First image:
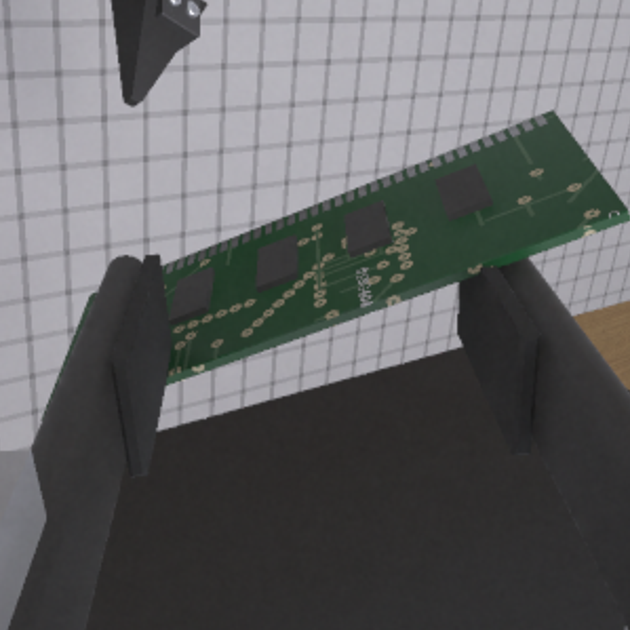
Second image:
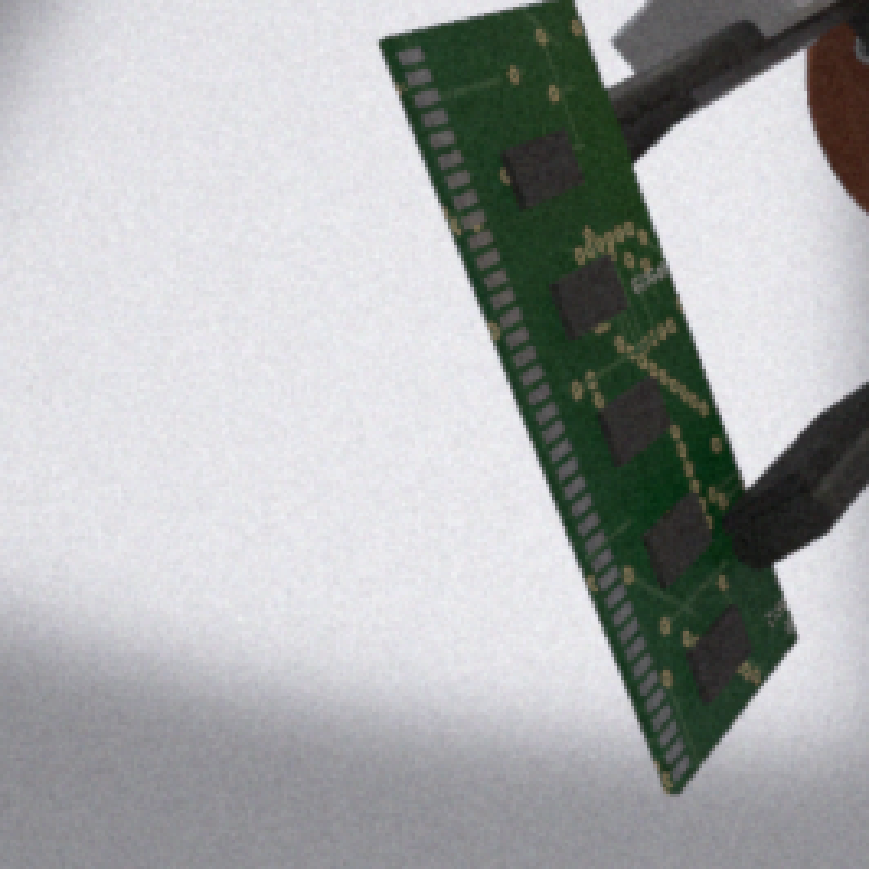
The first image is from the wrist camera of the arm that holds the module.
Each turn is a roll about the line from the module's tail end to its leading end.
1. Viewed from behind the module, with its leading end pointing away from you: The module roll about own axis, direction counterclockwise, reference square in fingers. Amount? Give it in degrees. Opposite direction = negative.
21
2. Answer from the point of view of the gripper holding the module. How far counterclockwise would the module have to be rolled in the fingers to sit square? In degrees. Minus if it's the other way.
-21
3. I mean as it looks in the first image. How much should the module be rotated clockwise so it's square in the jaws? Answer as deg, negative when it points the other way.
21
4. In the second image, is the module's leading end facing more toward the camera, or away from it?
toward
